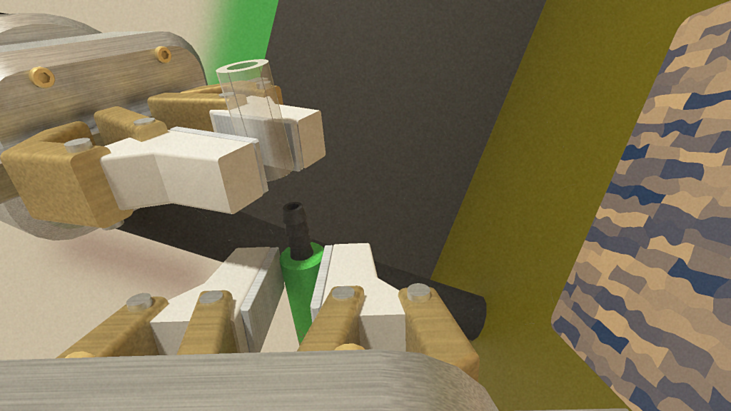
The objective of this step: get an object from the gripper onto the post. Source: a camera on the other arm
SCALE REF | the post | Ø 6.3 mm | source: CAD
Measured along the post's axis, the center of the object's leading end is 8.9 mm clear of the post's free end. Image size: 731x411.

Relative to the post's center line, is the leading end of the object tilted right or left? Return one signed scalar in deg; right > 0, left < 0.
+3.2
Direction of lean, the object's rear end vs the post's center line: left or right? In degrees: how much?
left, 3.2°
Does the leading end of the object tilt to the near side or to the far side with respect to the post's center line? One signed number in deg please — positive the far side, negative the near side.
+0.8
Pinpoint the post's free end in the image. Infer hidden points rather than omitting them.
(292, 206)
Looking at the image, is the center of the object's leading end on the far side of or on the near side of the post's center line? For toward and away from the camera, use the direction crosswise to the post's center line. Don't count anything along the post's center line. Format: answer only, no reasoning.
far side
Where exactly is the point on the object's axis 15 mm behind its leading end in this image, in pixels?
(255, 112)
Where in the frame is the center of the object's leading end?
(272, 171)
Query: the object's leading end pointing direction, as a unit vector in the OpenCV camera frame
[0.13, 0.85, 0.52]
